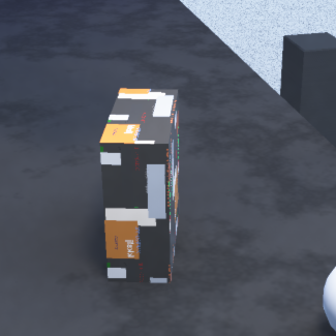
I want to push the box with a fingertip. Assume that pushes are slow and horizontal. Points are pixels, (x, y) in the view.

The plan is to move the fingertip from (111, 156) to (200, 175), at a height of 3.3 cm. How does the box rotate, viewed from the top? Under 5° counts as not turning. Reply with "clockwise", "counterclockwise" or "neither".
clockwise
